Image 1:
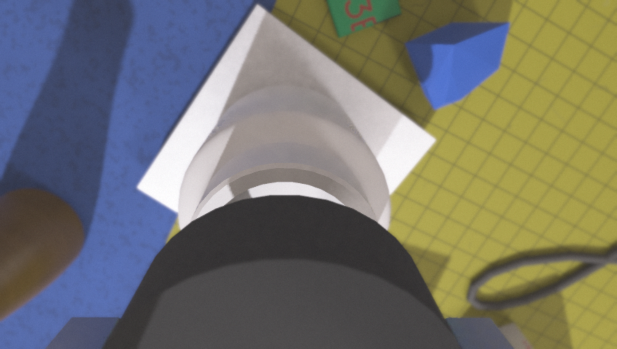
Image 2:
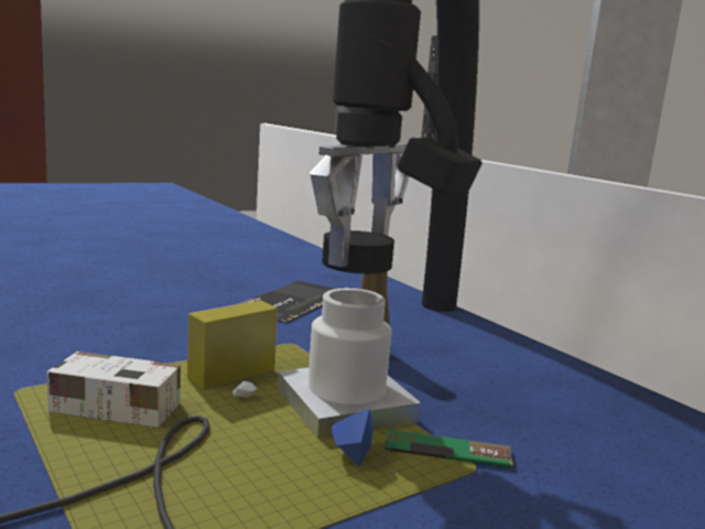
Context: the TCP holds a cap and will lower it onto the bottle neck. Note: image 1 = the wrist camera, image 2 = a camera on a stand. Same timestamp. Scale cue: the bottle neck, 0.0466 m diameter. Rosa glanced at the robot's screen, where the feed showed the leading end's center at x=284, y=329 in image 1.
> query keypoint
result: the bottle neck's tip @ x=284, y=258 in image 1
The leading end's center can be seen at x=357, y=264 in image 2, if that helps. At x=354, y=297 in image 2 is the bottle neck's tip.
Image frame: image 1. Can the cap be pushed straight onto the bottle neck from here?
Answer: Yes. It's lined up and straight, so slide it straight on.
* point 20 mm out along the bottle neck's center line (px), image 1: x=284, y=312
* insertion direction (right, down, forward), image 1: [-0.04, -0.32, 0.95]
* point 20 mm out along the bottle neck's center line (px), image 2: x=356, y=271
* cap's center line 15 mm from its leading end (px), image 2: x=358, y=245
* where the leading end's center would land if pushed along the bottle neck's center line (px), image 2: x=354, y=297
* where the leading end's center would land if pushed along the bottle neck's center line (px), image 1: x=285, y=258
